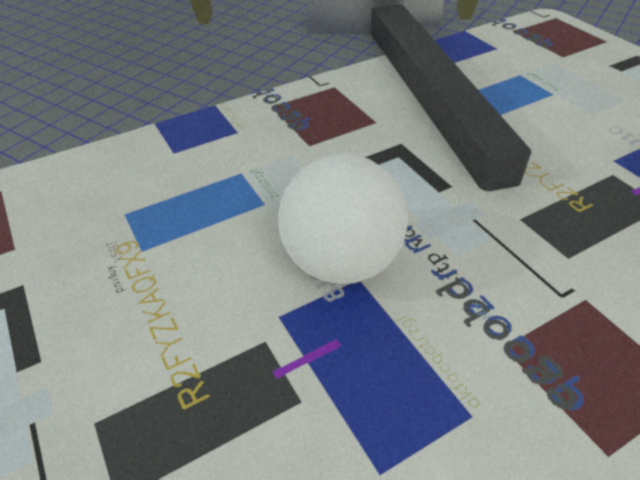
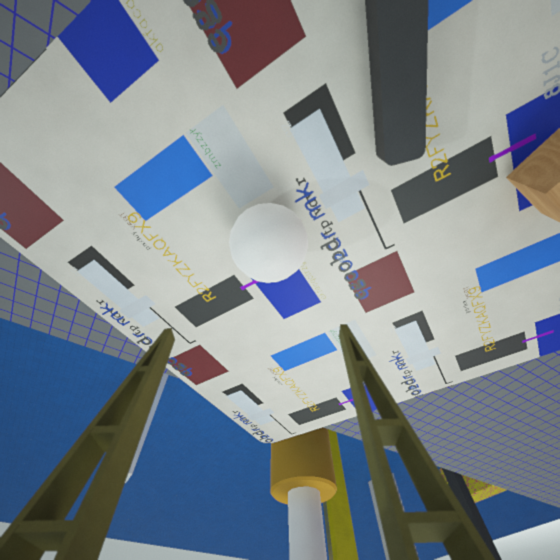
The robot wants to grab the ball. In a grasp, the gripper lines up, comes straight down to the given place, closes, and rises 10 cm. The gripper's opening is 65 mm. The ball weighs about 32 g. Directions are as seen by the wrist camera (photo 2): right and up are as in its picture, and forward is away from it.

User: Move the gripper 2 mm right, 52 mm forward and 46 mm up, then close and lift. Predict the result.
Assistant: It's held firmly, and lifts cleanly.

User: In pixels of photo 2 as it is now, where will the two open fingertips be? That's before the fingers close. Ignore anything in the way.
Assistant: (210, 235) and (324, 232)

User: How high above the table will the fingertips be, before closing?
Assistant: 29 mm

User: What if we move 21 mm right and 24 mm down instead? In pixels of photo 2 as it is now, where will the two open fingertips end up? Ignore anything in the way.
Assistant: (227, 394) and (393, 390)

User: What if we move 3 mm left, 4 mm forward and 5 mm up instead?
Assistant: (168, 318) and (329, 314)

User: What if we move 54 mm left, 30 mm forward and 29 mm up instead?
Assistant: (88, 264) and (218, 261)

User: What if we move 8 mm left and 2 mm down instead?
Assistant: (154, 339) and (319, 335)

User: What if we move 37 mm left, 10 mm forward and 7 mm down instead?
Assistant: (95, 345) and (248, 341)

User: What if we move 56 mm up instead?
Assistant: (173, 191) and (339, 187)

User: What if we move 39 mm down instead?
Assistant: (173, 432) and (339, 428)

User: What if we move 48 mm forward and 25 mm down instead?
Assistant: (205, 363) and (321, 360)
